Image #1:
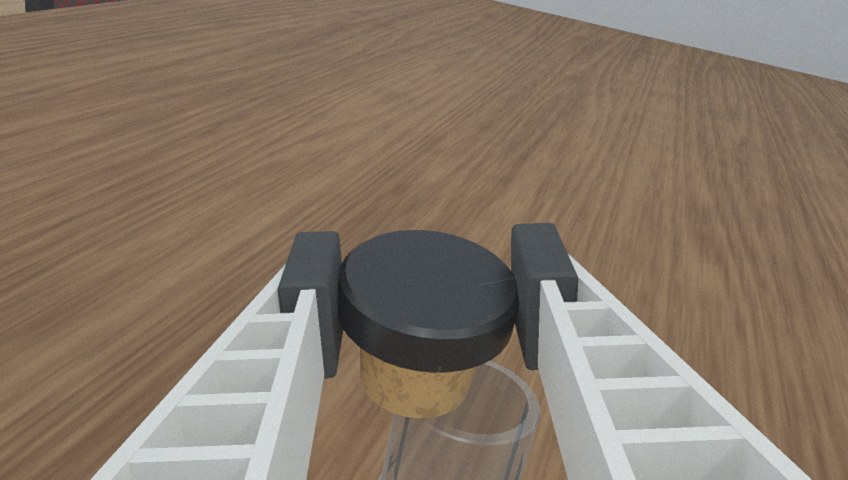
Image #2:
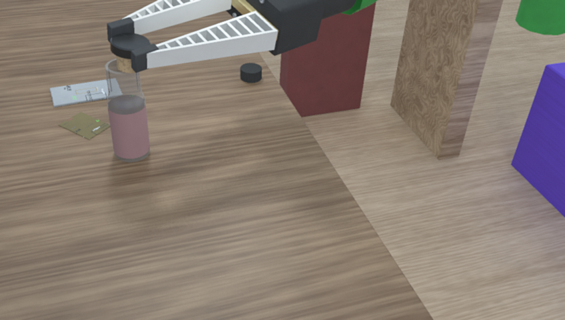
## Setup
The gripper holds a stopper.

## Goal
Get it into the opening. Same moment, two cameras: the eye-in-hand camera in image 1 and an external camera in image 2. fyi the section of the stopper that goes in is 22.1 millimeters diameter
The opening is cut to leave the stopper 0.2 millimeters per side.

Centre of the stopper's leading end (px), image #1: (414, 378)
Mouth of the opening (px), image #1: (470, 394)
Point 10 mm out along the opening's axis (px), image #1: (481, 350)
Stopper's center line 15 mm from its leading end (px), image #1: (425, 314)
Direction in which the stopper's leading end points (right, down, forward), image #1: [-0.13, 0.84, 0.53]
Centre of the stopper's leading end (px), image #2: (129, 67)
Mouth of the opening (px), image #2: (121, 65)
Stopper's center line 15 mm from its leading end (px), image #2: (130, 50)
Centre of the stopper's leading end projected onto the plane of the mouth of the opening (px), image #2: (130, 70)
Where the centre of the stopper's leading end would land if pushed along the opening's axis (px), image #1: (411, 391)
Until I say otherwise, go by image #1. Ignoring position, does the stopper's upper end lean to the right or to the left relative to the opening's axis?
Left
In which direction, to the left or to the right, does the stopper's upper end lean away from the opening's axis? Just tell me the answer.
Left
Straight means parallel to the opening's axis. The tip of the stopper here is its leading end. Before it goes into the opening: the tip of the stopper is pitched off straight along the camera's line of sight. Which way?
Away from the lens
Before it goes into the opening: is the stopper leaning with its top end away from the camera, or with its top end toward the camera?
toward
